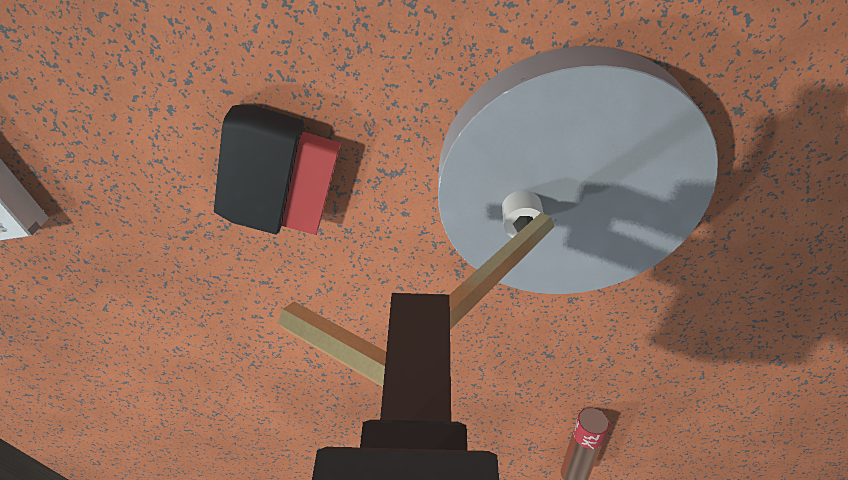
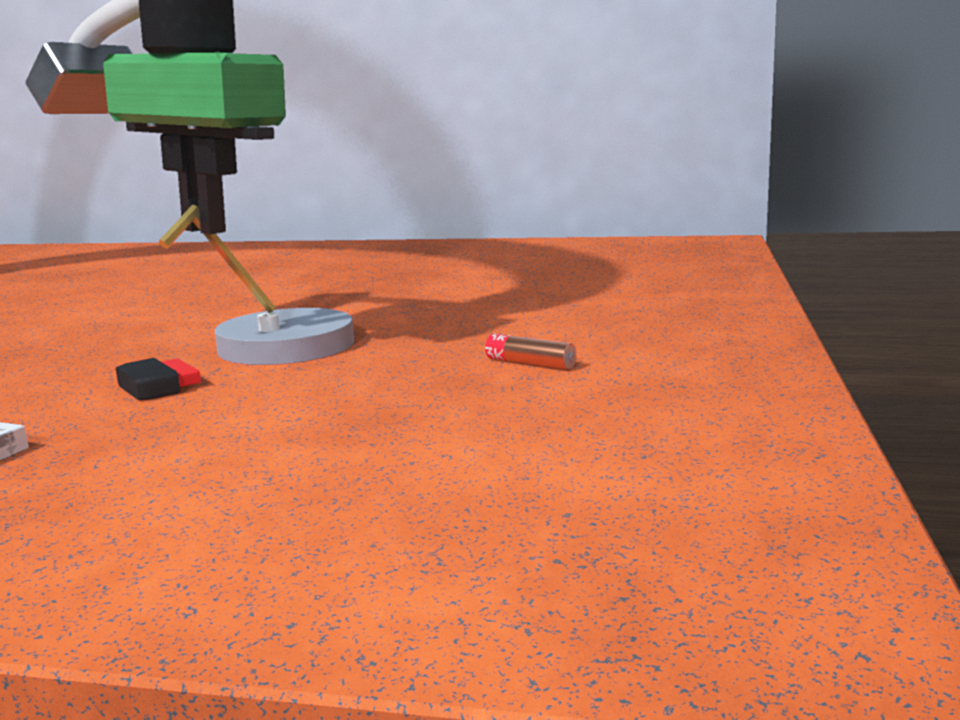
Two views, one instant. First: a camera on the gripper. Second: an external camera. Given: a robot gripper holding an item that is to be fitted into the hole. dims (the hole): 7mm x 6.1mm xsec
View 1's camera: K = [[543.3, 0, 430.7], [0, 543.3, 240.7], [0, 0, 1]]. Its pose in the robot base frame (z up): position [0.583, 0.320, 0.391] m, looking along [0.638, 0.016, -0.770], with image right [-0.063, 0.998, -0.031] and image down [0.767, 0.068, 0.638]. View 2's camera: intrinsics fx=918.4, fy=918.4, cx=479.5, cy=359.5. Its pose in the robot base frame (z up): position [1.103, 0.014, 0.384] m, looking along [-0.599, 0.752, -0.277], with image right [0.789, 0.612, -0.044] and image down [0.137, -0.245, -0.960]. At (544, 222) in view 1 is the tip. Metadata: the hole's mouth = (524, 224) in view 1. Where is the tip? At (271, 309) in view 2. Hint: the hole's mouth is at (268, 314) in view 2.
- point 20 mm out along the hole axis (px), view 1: (532, 270)
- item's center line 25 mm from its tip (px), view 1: (505, 259)
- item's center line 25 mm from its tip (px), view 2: (246, 278)
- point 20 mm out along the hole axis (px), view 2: (264, 281)
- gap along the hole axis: 1.6 mm
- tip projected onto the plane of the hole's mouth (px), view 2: (272, 312)
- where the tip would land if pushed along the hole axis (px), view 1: (543, 219)

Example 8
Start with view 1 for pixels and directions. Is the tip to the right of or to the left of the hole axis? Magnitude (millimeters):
right, 5.7 mm

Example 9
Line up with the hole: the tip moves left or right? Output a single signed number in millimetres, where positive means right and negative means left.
-5.7

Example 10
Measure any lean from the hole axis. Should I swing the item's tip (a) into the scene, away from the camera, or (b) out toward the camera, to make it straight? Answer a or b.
b

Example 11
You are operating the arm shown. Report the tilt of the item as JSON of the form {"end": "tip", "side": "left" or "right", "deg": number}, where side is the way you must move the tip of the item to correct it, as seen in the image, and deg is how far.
{"end": "tip", "side": "left", "deg": 28}

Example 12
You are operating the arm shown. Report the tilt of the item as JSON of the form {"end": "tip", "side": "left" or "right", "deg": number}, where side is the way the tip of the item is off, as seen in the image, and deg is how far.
{"end": "tip", "side": "right", "deg": 28}

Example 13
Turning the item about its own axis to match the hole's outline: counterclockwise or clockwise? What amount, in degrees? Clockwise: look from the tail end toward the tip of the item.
0°

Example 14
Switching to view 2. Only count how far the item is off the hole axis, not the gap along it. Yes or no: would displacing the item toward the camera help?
Yes
